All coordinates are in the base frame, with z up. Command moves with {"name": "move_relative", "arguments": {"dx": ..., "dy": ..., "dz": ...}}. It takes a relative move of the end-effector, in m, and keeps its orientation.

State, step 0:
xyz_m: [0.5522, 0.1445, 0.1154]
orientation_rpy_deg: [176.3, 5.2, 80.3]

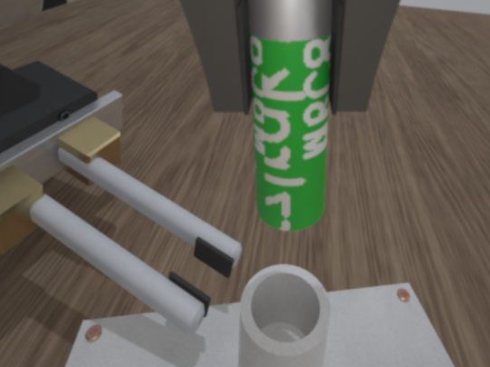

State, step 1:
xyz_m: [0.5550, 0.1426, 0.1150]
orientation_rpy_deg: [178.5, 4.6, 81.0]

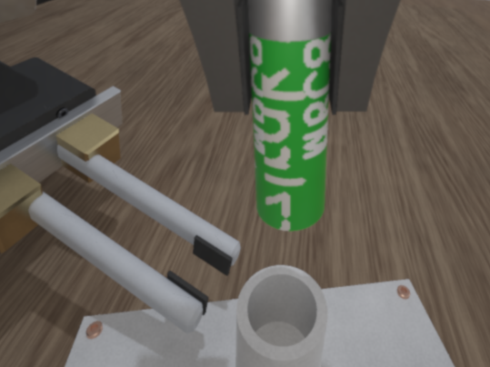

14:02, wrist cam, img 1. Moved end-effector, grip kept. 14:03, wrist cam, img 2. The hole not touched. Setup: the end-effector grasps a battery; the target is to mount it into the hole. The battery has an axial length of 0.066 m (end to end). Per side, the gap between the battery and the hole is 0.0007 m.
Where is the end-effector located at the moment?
[0.5550, 0.1426, 0.1150]
